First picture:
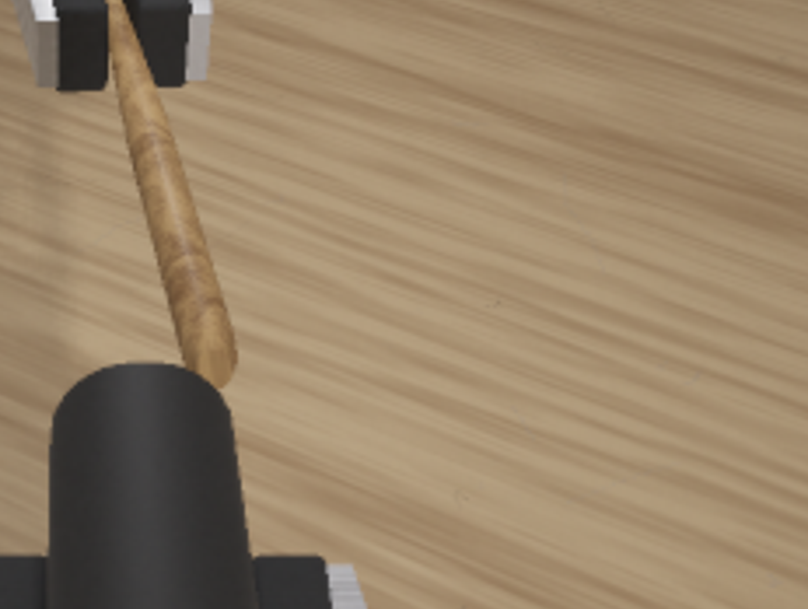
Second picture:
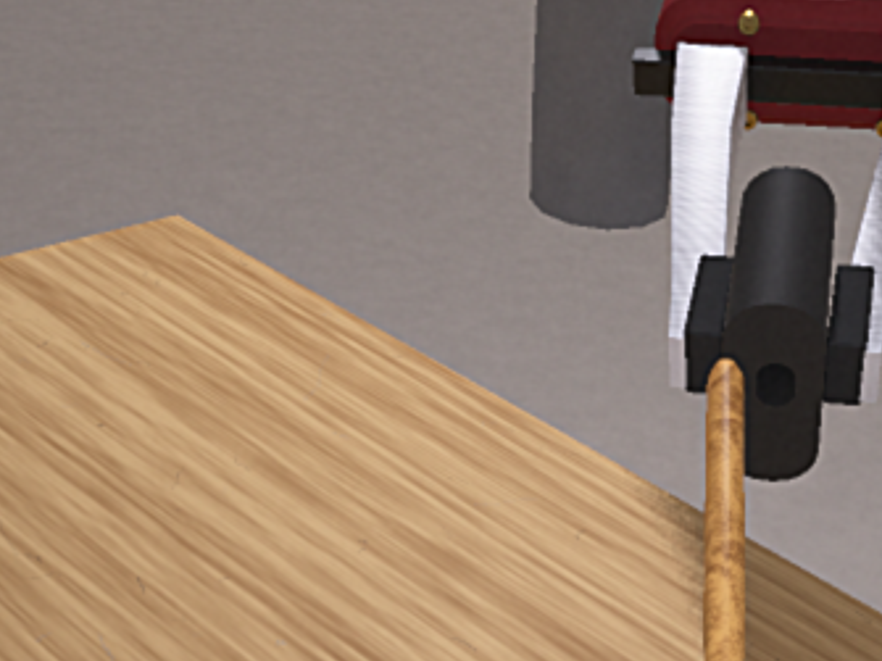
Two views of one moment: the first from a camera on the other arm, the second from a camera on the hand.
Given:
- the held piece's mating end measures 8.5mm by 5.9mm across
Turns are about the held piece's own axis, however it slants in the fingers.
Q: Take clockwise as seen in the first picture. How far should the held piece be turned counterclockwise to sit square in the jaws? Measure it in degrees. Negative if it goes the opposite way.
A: -10
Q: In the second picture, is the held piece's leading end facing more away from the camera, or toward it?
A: Away
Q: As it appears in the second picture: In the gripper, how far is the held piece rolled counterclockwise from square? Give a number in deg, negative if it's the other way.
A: -10
